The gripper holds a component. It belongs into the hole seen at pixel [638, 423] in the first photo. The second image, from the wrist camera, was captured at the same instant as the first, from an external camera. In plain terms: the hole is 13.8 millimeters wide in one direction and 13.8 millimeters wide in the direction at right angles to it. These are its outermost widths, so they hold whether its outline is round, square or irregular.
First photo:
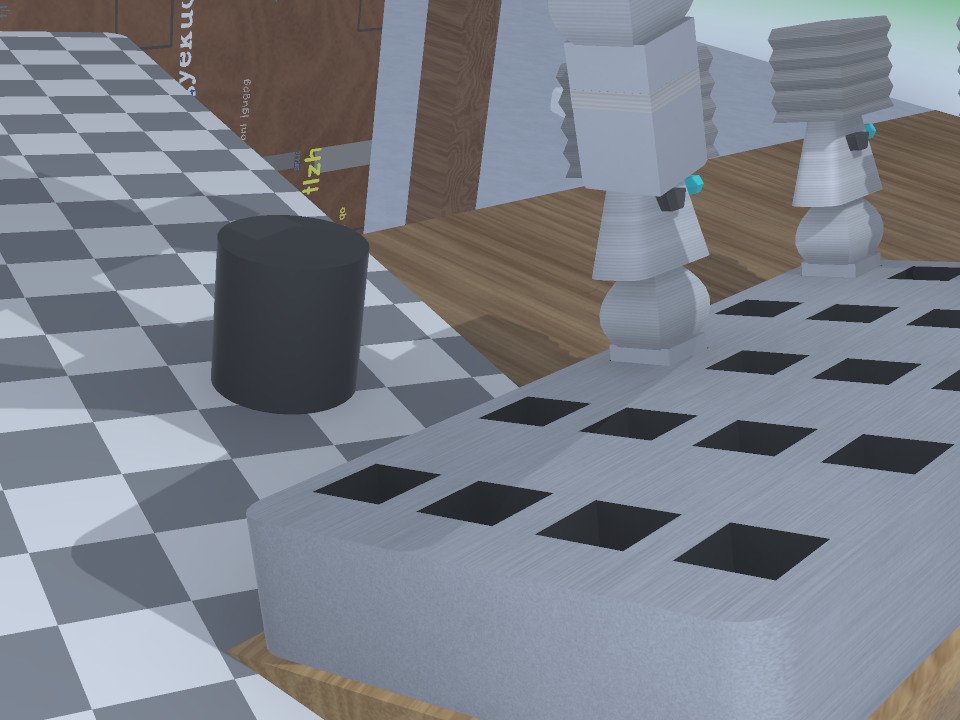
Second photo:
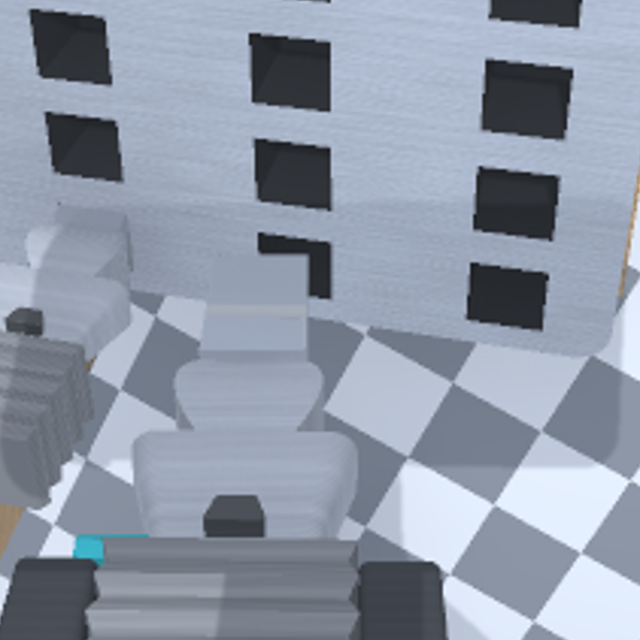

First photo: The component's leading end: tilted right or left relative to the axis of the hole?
right
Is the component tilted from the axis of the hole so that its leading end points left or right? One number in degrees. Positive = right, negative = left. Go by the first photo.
2
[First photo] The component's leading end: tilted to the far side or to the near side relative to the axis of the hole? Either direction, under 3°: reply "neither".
far side
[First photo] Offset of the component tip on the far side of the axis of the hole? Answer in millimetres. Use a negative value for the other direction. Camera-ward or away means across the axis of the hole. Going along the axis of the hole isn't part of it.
-10.0
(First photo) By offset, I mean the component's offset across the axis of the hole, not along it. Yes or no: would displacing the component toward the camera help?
No
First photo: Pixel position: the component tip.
(645, 176)
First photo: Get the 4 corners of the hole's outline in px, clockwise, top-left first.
(578, 431), (626, 407), (698, 415), (651, 440)
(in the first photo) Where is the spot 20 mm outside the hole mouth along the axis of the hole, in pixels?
(628, 301)
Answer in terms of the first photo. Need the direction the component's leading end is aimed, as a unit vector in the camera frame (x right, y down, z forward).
[0.16, 0.88, 0.45]
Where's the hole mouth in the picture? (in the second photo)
(292, 174)
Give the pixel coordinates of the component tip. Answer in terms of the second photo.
(262, 291)
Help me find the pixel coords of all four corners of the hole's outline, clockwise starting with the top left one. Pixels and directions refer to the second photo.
(253, 137), (331, 147), (331, 211), (256, 200)
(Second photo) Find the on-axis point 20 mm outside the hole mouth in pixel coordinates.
(262, 246)
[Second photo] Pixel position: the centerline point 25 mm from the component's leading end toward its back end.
(251, 408)
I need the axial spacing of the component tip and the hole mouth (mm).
40.3
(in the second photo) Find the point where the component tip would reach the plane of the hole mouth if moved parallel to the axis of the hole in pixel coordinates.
(325, 136)
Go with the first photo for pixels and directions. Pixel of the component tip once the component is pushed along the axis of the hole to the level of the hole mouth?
(666, 440)
